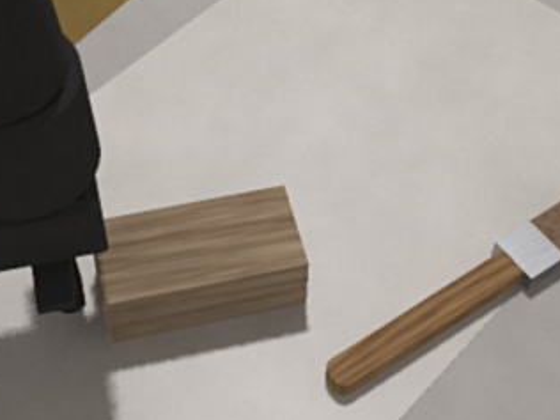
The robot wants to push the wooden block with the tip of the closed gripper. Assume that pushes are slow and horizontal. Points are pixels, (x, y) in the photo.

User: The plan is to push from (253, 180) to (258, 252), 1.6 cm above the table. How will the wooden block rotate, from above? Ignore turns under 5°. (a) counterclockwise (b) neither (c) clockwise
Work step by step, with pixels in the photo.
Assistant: In the photo, it goes mostly down.
The center of mass is at (199, 263).
The push's line passes right of the center of mass.
Pushing down, right of the center of mass, turns it clockwise.
Answer: c
